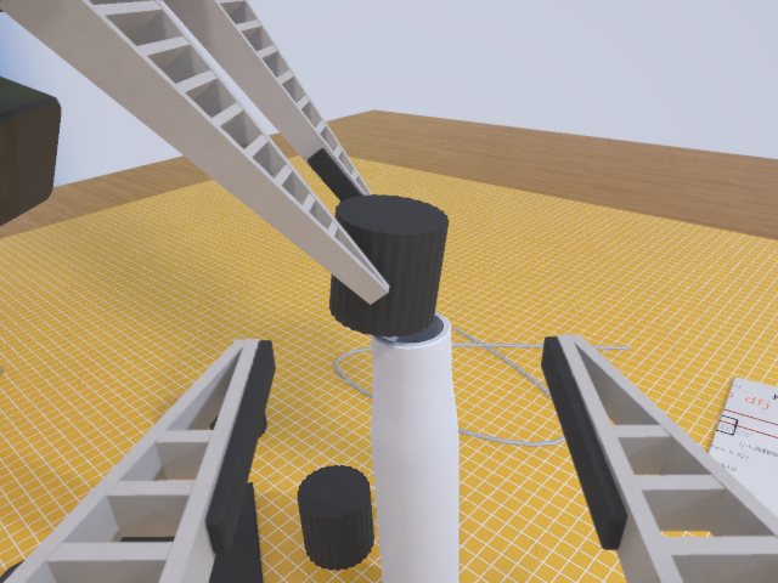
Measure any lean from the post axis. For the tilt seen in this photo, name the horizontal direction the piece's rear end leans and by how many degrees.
Right, 9°
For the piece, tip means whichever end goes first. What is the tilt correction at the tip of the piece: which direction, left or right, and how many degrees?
Right, 9°
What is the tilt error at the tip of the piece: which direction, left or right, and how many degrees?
Left, 9°
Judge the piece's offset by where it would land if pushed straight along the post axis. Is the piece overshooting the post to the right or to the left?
left
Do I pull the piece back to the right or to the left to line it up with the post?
right
